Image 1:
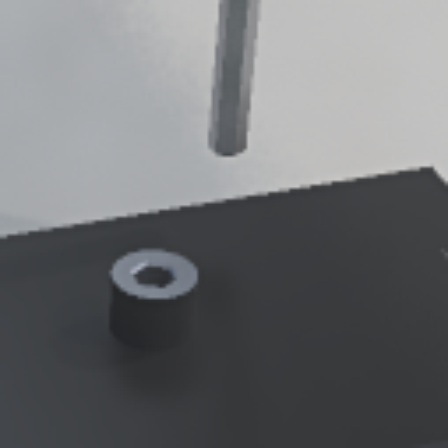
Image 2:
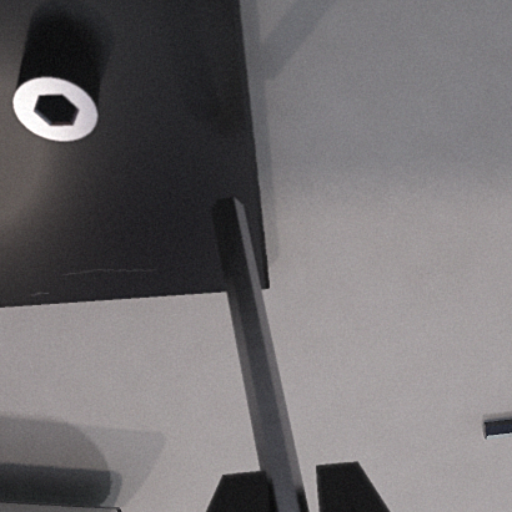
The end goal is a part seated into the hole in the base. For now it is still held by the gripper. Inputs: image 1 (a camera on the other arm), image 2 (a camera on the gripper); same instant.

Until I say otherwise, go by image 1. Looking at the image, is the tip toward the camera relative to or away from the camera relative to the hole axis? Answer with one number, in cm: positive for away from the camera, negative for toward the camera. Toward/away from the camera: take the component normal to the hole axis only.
2.02

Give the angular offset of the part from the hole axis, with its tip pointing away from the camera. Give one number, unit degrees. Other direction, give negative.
-8

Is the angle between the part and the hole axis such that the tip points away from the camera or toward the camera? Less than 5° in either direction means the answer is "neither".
Toward
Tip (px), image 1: (226, 150)
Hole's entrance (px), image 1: (154, 274)
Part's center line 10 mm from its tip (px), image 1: (235, 47)
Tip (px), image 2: (226, 206)
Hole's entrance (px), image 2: (56, 110)
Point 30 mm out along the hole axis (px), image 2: (24, 342)
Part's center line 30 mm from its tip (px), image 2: (271, 425)
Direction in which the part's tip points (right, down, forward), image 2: [-0.25, -0.84, 0.48]
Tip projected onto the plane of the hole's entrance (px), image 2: (226, 195)
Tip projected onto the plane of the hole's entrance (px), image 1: (225, 167)
